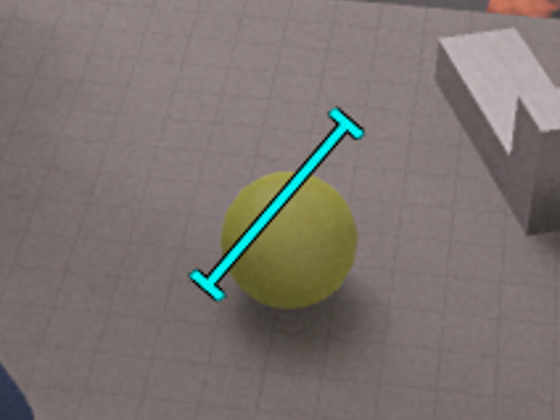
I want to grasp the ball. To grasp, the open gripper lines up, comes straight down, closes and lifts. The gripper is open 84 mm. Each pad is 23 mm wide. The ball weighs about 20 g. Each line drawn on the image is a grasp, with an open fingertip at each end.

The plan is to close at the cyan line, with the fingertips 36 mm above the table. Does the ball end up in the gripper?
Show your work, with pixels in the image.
Open fingertips: (207, 285) and (346, 123)
Way in: clear.
The fingers overlap it by 3 mm from their tips.
They meet a corner or a slope.
That's too steep for friction to hold.
Answer: No
